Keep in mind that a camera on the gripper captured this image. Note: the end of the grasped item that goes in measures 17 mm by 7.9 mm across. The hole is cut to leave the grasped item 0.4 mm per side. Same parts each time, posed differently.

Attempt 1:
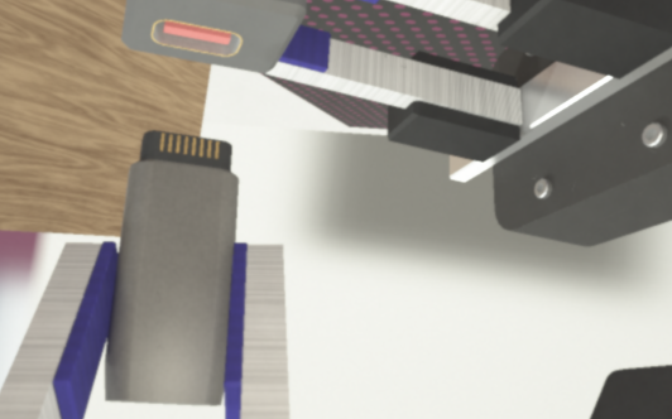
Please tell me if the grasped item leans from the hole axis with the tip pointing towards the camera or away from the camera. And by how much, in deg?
0°
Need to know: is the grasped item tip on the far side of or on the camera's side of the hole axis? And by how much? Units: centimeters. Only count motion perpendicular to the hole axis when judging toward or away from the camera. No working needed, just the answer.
0.0 cm
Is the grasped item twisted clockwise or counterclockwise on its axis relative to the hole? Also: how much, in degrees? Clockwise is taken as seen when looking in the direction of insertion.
0°
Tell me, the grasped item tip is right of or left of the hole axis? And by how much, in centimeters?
0.0 cm
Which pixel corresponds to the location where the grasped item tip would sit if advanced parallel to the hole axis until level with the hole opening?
[197, 38]

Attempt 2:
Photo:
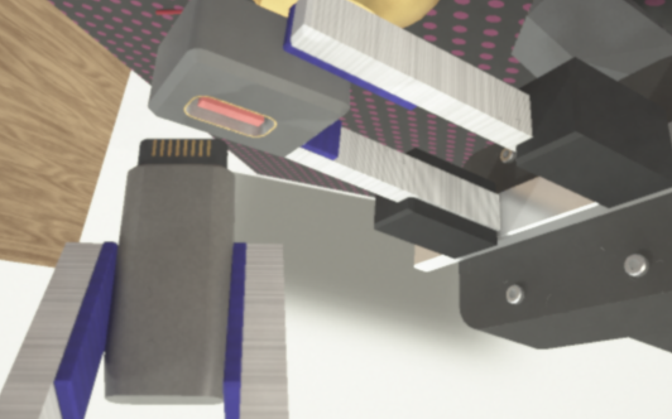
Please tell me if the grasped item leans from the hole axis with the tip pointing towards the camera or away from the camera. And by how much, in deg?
Away, 3°
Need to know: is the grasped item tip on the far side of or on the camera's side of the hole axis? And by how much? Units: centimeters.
Far side, 0.2 cm
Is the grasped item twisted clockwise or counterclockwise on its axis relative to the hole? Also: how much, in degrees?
Counterclockwise, 28°
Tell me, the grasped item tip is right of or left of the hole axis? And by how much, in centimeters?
Left, 0.8 cm
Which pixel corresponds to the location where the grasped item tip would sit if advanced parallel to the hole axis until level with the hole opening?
[189, 115]

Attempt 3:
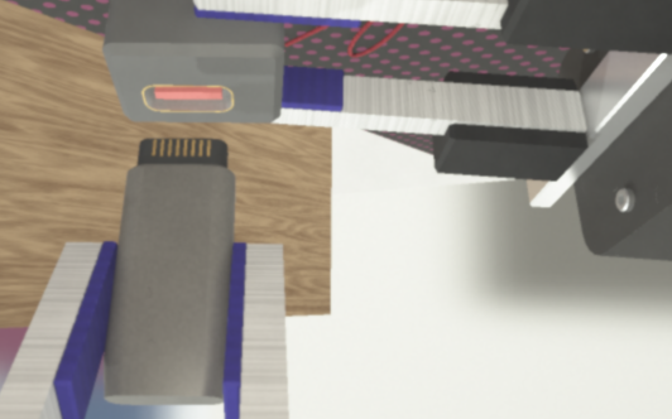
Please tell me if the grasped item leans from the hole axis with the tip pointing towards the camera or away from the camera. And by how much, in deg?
0°
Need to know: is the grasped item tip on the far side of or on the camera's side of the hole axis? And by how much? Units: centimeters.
0.0 cm
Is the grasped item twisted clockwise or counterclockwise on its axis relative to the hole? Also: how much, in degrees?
0°
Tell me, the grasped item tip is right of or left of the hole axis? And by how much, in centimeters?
0.0 cm
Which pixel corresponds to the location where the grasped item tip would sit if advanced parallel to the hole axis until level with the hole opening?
[188, 98]

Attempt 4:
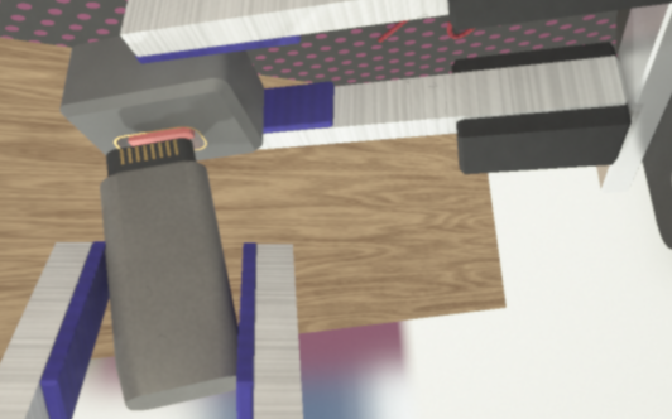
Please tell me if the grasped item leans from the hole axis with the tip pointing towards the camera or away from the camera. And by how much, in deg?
Away, 6°
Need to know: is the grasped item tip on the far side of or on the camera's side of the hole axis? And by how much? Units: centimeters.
Camera's side, 0.2 cm
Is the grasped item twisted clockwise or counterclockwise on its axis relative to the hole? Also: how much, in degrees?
Clockwise, 17°
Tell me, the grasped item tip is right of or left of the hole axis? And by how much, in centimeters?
Left, 0.2 cm
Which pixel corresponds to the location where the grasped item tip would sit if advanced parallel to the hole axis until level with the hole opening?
[152, 138]

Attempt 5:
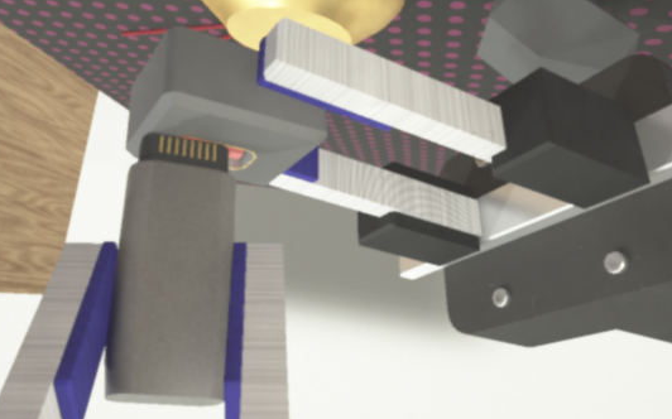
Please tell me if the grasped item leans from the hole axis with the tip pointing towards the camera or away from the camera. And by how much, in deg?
Away, 2°
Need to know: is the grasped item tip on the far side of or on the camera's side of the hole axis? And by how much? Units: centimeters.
Camera's side, 0.2 cm
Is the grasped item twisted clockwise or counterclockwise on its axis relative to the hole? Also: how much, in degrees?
Counterclockwise, 10°
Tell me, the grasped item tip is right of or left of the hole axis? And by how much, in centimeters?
Left, 0.5 cm
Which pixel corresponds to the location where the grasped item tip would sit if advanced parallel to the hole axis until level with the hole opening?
[184, 146]

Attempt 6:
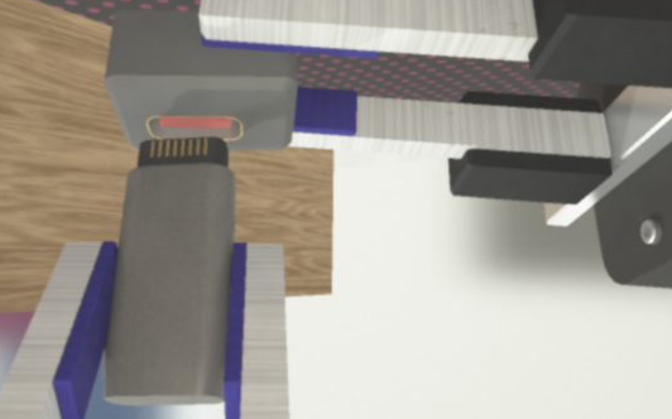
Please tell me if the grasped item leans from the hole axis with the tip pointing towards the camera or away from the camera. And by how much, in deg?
Away, 2°
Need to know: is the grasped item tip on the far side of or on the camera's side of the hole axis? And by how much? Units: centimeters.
Far side, 0.3 cm
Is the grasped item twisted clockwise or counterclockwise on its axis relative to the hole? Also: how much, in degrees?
Counterclockwise, 7°
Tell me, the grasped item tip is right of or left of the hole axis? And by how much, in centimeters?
Left, 0.2 cm
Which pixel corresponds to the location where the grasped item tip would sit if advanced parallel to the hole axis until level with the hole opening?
[185, 134]

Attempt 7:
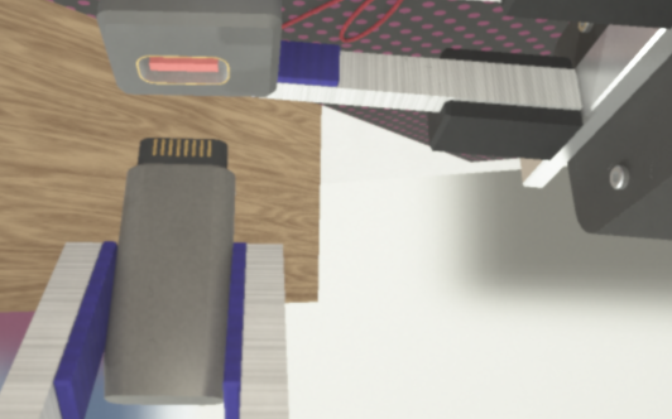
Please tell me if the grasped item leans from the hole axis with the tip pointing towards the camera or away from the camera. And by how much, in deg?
Away, 1°
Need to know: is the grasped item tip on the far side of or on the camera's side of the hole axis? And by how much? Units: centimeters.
Far side, 0.4 cm
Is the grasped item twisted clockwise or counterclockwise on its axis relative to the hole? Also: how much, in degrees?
Clockwise, 1°
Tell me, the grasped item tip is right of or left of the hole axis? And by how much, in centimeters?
Right, 0.1 cm
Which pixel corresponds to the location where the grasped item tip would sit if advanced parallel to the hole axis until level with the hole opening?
[189, 82]

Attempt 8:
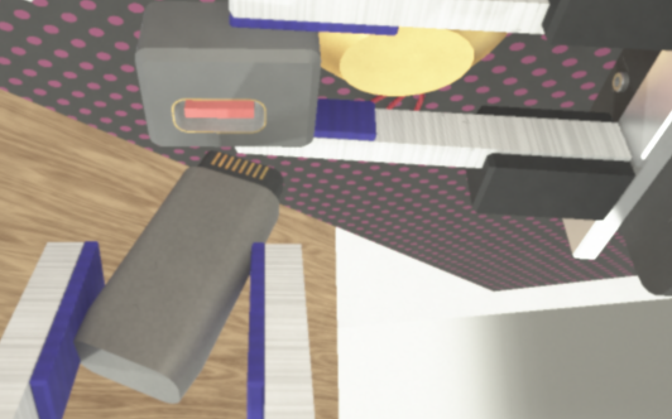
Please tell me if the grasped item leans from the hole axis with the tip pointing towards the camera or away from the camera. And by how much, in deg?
Away, 3°
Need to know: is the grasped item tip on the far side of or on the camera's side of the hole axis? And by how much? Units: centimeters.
Far side, 1.0 cm
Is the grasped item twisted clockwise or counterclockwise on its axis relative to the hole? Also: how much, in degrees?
0°
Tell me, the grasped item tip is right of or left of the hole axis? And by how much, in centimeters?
Right, 0.6 cm
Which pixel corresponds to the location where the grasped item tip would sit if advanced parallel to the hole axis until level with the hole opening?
[245, 150]
